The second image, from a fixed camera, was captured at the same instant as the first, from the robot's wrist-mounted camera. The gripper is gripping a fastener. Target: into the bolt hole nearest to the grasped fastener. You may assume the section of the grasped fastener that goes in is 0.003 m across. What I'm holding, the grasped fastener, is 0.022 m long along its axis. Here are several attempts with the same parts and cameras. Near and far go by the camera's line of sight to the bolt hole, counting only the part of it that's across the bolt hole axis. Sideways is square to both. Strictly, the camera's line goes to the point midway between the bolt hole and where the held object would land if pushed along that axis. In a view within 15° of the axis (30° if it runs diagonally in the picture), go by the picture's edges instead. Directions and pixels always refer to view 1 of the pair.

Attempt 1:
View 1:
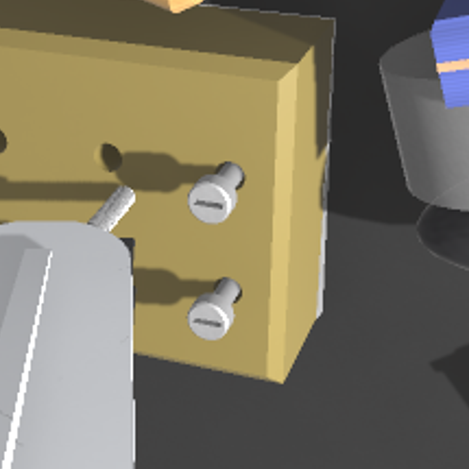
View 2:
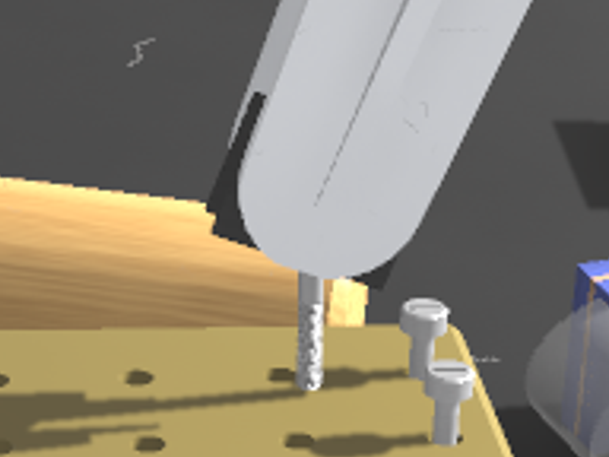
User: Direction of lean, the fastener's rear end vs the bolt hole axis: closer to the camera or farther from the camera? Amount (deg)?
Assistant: Farther, 5°
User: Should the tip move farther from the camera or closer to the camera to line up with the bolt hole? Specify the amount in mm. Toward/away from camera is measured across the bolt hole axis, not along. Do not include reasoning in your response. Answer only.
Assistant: Closer, 1.7 mm
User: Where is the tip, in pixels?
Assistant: [125, 195]
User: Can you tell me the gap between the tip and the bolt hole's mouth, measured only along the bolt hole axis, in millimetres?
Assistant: 1.0 mm

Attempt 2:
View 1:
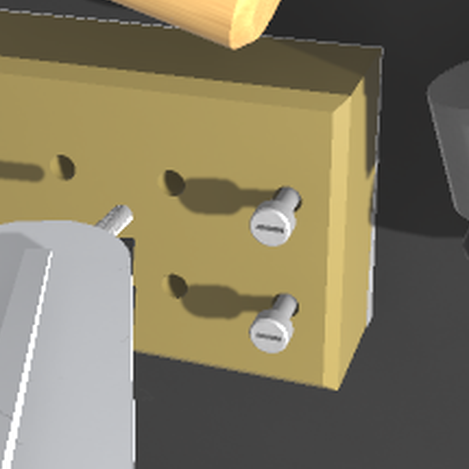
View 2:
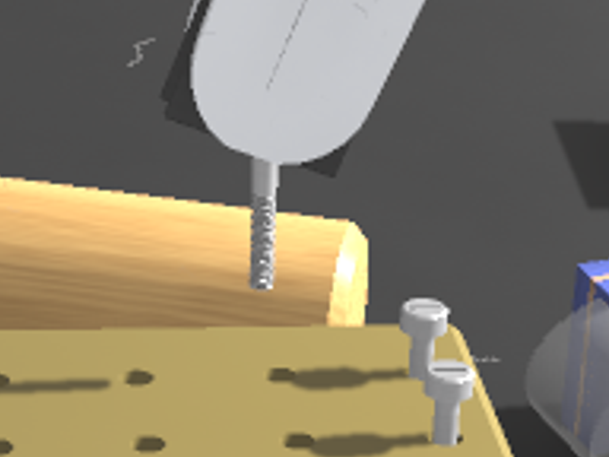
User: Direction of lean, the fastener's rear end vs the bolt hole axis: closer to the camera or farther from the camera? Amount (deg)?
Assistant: Closer, 4°
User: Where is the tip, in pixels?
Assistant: [122, 214]
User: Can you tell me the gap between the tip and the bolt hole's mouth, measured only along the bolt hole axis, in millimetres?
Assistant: 11.6 mm

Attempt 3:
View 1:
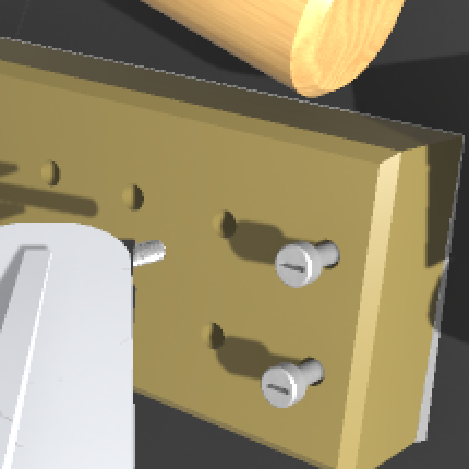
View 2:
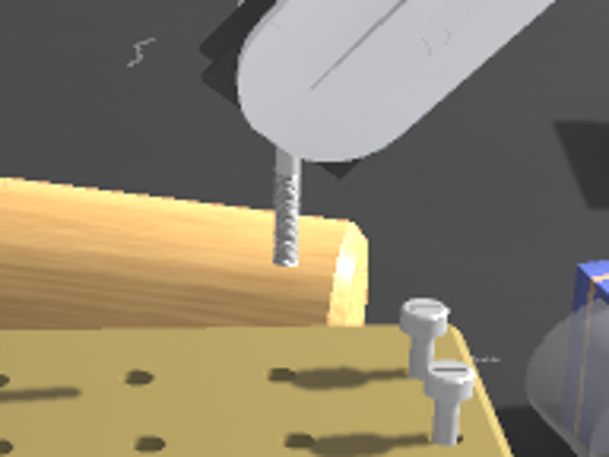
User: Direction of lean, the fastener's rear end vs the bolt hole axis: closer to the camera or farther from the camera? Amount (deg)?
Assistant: Farther, 1°
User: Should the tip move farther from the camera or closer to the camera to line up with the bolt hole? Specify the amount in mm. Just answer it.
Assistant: Closer, 0.5 mm
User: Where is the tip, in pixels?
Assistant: [157, 249]
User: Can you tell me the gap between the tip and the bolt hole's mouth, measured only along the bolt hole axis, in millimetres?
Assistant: 15.2 mm
